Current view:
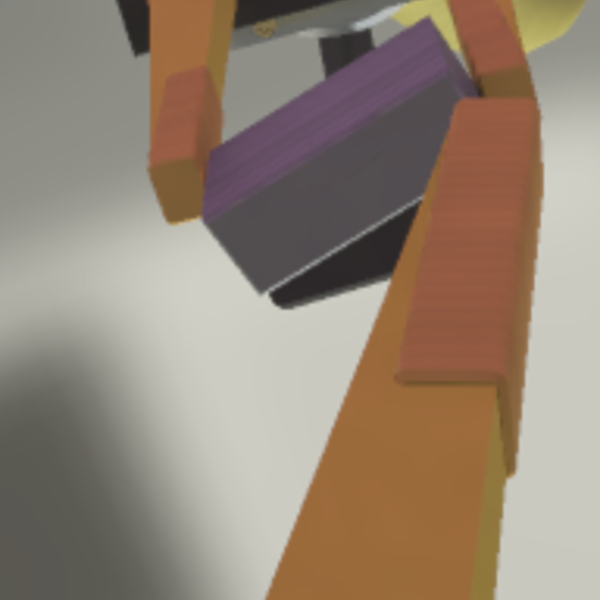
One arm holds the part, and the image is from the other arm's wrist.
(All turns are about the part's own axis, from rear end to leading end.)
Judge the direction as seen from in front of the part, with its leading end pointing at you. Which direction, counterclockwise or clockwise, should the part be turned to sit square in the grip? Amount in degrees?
Clockwise, 17°
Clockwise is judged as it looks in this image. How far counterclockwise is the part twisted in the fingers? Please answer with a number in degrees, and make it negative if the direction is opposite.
17
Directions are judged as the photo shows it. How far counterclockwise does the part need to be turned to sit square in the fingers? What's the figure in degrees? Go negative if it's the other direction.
-17
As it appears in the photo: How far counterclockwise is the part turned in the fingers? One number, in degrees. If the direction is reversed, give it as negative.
17
